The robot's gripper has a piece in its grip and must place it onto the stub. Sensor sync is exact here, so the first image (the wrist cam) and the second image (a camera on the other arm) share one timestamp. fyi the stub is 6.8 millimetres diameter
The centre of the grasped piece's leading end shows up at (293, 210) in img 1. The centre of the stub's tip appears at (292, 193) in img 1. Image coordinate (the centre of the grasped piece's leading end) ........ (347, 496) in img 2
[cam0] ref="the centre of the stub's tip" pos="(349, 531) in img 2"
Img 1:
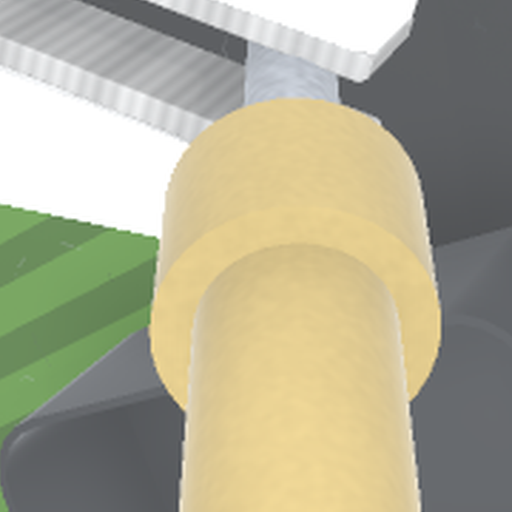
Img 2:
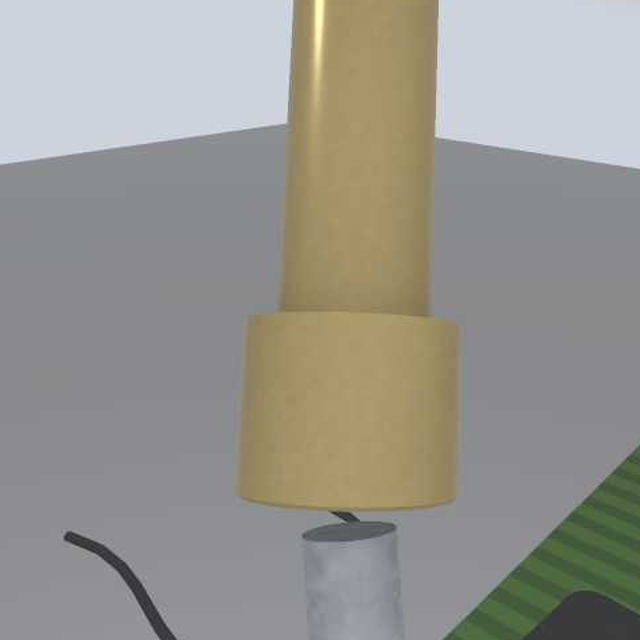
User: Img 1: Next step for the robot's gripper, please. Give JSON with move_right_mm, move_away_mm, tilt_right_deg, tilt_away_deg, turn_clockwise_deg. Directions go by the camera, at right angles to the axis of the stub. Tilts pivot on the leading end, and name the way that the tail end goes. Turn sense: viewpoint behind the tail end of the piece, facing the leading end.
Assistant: {"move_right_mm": -0.1, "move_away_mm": 0.0, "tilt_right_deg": 0, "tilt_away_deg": -6, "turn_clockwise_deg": 0}
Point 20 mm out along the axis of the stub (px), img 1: (294, 358)
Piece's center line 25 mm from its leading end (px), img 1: (299, 490)
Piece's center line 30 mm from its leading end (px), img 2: (362, 95)
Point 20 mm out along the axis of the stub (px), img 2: (331, 254)
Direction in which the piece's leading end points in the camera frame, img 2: [-0.03, 0.99, -0.13]
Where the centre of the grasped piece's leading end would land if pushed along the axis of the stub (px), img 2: (349, 530)
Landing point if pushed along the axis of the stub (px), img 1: (293, 193)
